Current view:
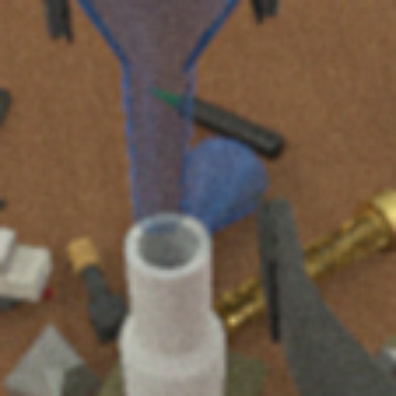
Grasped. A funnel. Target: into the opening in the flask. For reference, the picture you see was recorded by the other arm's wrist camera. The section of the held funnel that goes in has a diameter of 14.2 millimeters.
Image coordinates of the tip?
(158, 216)
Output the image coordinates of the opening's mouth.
(167, 244)
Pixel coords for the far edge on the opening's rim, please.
(166, 221)
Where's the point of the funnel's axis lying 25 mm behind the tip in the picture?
(158, 134)
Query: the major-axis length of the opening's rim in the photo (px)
64
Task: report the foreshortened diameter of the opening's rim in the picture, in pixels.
49
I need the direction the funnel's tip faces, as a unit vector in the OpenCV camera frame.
[0.01, 0.66, 0.75]
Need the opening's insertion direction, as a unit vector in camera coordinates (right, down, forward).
[0.05, 0.65, 0.75]
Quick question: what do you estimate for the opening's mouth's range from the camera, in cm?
20.6 cm
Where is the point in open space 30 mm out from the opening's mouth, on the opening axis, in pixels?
(163, 152)
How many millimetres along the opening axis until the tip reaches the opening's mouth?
11.0 mm
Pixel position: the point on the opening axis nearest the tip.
(166, 213)
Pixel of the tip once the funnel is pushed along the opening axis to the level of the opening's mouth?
(160, 247)
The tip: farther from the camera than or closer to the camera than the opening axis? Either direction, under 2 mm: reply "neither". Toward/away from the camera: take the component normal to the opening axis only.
neither
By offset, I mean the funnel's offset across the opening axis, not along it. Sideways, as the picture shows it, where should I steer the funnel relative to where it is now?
Further right
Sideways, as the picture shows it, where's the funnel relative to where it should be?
Too far left
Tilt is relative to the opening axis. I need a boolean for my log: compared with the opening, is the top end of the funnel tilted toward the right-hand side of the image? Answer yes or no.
yes
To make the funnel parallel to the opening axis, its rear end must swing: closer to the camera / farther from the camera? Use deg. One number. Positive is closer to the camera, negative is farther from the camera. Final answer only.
0
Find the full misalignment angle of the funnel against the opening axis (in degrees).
2
